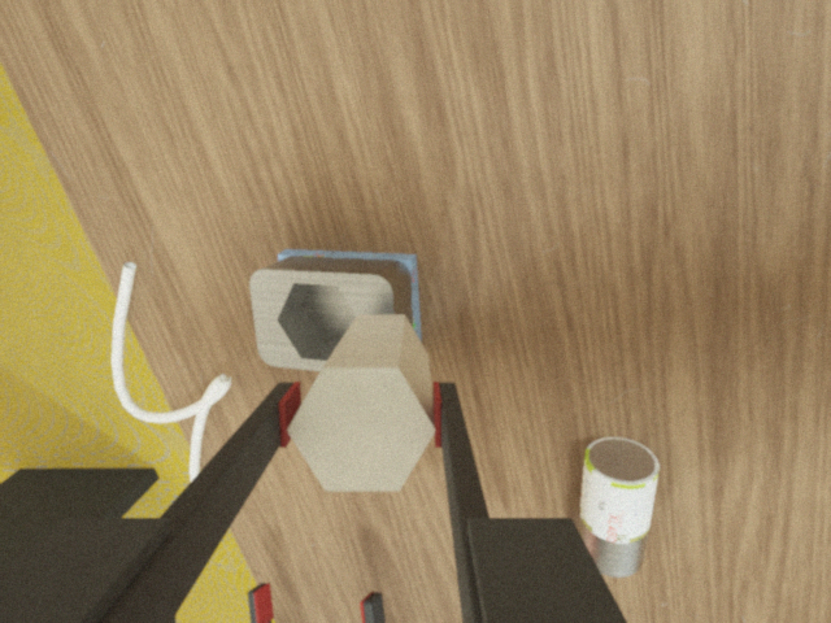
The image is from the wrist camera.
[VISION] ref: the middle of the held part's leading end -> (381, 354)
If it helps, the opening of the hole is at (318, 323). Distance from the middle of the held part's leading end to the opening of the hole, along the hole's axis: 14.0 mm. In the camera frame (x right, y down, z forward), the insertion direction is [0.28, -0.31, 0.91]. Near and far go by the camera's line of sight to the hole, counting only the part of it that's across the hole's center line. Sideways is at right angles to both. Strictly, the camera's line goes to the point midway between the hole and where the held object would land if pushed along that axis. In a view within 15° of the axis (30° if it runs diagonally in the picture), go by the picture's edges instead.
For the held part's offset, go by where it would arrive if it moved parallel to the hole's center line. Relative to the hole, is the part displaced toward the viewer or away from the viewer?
Toward the viewer

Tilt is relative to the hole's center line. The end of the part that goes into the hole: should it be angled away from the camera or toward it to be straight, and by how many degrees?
Toward the camera, 19°

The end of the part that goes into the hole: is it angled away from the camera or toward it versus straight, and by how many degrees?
Away from the camera, 19°

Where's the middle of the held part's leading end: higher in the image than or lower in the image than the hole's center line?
Lower

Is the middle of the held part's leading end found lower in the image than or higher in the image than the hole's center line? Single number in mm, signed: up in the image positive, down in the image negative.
-28.3

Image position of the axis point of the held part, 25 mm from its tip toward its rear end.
(377, 370)

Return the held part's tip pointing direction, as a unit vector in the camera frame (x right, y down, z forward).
[0.00, -0.15, 0.99]

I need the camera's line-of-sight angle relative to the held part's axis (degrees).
14

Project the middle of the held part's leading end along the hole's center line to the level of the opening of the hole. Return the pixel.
(392, 342)

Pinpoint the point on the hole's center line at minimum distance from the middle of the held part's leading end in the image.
(304, 334)

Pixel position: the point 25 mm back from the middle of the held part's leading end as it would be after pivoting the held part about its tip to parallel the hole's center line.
(359, 380)
